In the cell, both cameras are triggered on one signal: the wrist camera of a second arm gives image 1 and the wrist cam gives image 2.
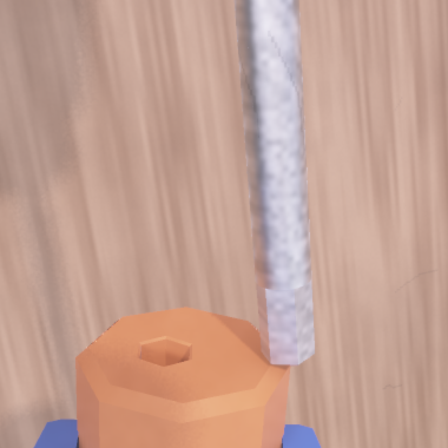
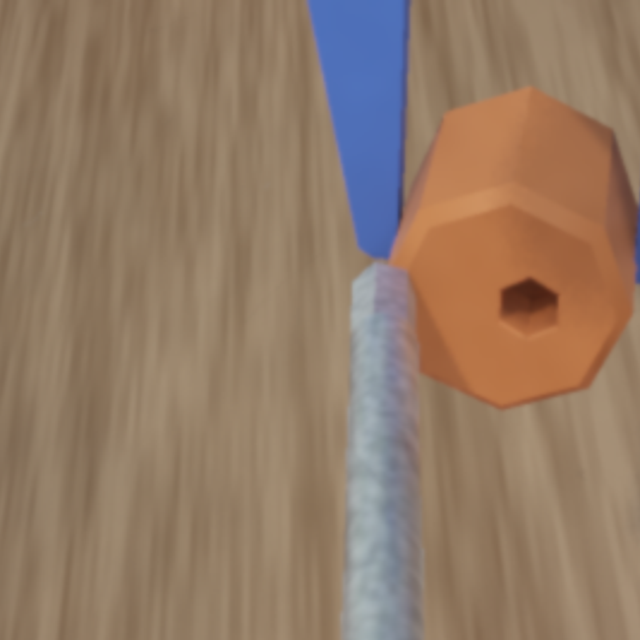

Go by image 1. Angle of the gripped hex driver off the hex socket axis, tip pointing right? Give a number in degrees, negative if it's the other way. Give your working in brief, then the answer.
Tip at (288, 355)
30 mm back along its center line: (272, 102)
If it were straight, that would be at (312, 103)
The difference has a component of 39.8 px left
At about 9.66 px/mm, that's 39.8 / 9.66 = 4.1 mm
Its tail end leans asin(4.1 / 30) = 8° that way, so its tip points right
Answer: 8

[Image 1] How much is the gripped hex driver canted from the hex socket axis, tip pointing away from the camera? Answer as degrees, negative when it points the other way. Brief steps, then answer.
If it were straight, the gripped hex driver would be seen about 60° from end-on
It's seen about 60° from end-on
Its tail end leans 60 - 60 = 0°
Answer: 0

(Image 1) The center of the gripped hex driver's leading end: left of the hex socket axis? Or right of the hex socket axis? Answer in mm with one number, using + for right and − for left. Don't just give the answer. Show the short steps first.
Tip at (288, 355), hex socket at (165, 350)
Gap along the axis ≈ 0.5 mm
Pushed straight in, it lands at (287, 358)
Its miss has a component of 123.0 px right
Scale that way ≈ 8.47 px/mm
Offset = 123.0 / 8.47 = 14.5 mm
Answer: 14.5

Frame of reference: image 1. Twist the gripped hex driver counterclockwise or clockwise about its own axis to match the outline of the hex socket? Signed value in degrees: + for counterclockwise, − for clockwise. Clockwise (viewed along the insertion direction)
-16

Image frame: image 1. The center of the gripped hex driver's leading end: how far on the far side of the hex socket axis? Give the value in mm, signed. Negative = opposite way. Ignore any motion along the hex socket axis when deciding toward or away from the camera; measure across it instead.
-0.2

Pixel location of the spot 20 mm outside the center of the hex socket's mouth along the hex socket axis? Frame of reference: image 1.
(169, 189)

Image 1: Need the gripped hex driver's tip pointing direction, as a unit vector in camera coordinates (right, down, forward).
[0.07, 0.91, 0.40]

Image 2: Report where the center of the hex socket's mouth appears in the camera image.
(528, 309)

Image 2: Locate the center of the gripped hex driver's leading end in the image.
(384, 288)

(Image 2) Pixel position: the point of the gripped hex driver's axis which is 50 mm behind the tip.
(383, 618)

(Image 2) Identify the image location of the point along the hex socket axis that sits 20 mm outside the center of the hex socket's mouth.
(512, 418)

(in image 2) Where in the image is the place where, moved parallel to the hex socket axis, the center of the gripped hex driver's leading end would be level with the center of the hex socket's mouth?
(384, 285)

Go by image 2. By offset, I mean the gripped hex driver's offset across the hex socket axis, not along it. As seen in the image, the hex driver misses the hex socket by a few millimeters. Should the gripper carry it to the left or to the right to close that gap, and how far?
To the right, 14.5 mm

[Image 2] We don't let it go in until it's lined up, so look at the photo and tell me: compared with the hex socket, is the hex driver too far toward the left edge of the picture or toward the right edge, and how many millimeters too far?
Toward the left edge, 14.5 mm
